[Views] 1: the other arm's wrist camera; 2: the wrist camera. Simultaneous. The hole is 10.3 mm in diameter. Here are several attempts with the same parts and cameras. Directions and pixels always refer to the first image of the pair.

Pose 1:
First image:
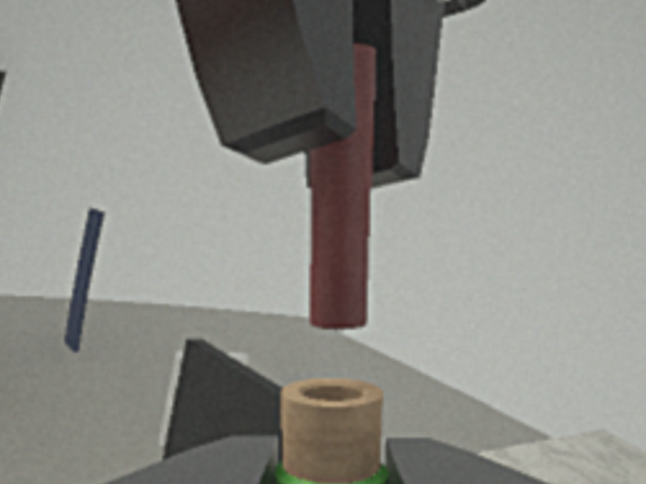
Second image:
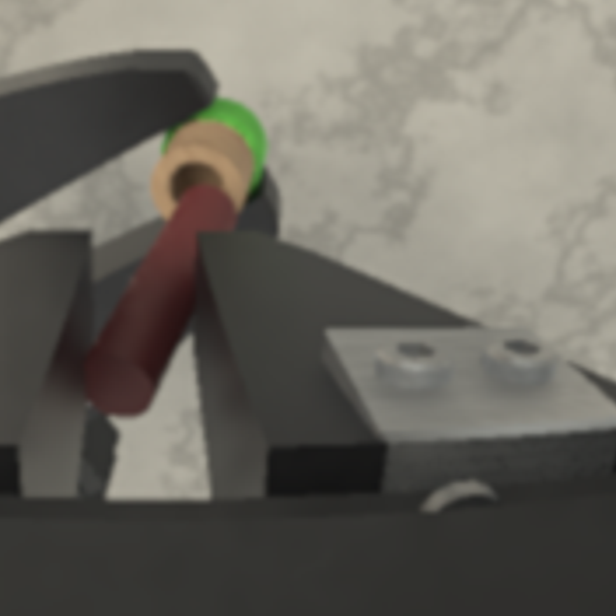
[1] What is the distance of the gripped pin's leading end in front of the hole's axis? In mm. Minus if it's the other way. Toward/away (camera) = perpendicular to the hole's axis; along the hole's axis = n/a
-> -4.2

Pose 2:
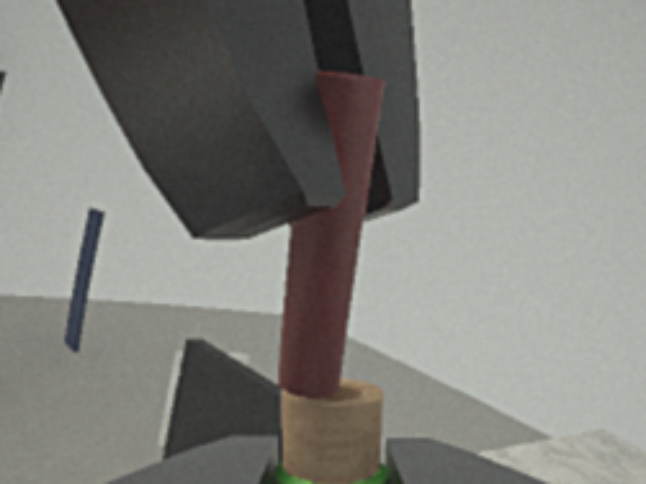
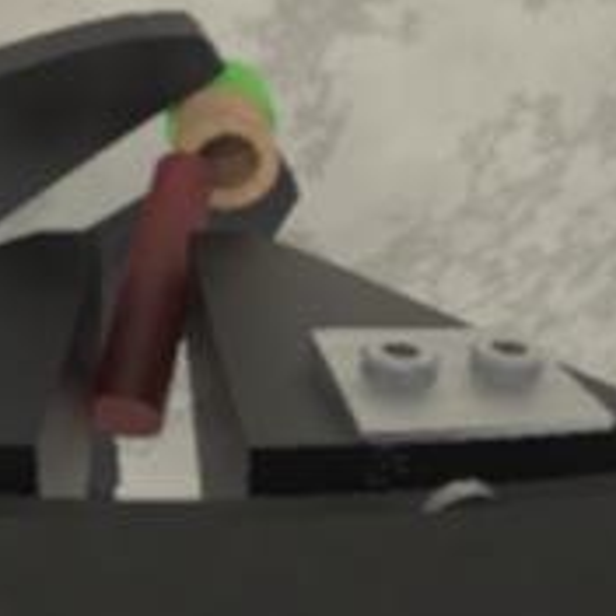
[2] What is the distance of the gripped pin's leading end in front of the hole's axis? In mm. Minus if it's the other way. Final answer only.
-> +6.2

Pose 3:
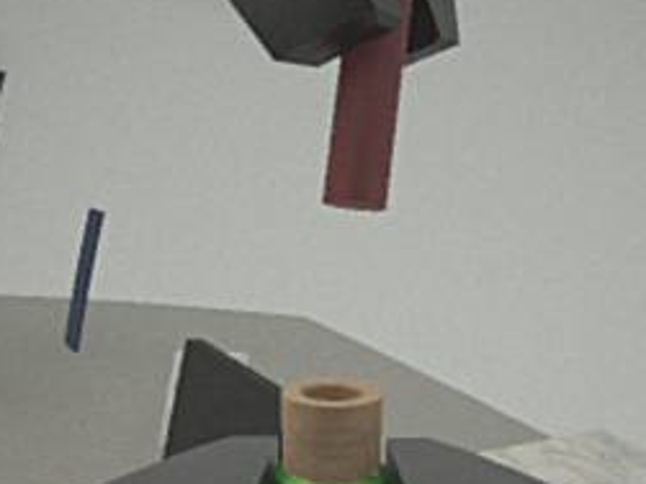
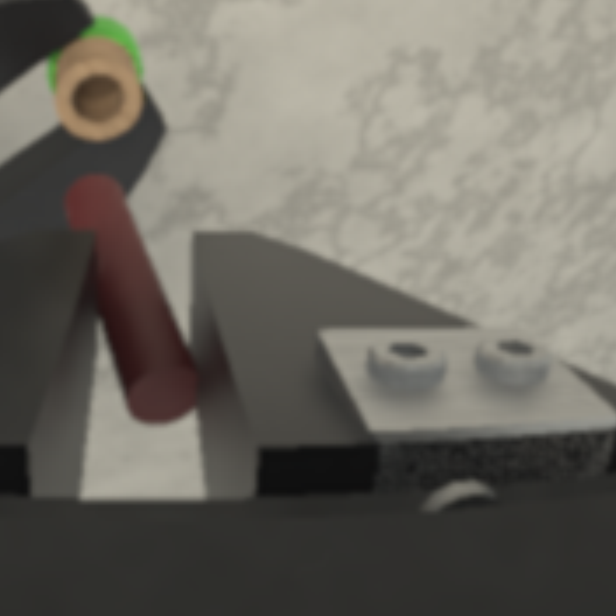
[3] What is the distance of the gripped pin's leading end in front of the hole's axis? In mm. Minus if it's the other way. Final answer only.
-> +4.3
